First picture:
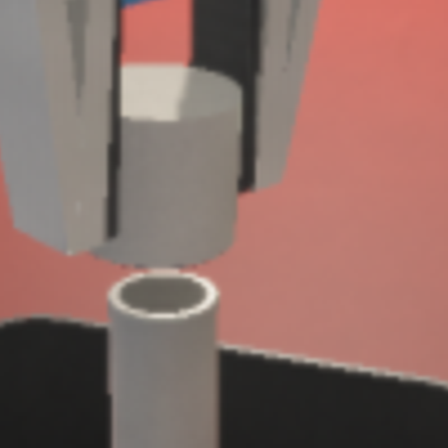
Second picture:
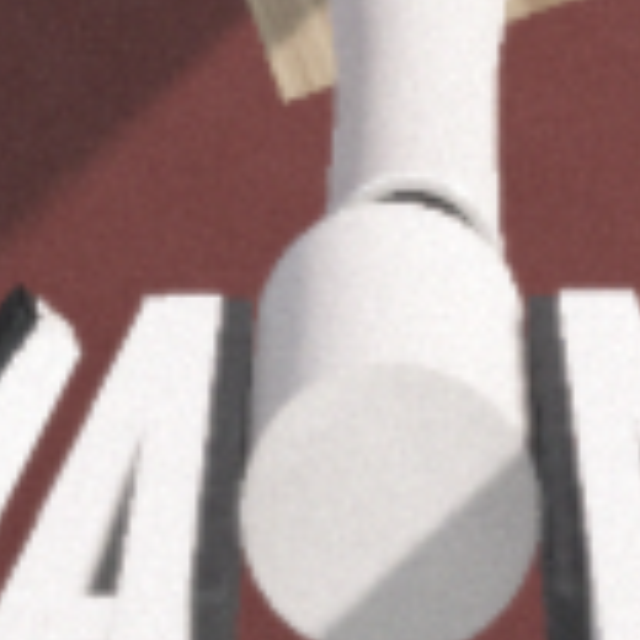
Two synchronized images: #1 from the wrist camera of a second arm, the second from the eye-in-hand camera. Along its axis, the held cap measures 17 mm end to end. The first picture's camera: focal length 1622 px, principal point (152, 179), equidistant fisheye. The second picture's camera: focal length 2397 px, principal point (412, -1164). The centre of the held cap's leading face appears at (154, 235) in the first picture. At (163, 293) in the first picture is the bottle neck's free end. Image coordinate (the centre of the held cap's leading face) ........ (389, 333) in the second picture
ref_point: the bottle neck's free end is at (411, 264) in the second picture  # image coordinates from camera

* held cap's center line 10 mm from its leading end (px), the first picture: (157, 149)
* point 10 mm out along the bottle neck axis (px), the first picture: (162, 210)
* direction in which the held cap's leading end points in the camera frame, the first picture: [-0.03, 0.92, 0.38]
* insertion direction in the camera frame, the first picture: [0.01, 0.93, 0.37]
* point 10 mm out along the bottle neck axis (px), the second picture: (410, 352)
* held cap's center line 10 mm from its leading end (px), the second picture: (390, 436)
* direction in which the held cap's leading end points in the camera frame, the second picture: [-0.01, 0.00, 1.00]
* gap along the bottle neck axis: 7.6 mm
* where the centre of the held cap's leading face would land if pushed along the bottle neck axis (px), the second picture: (392, 268)
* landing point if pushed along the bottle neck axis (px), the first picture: (155, 298)
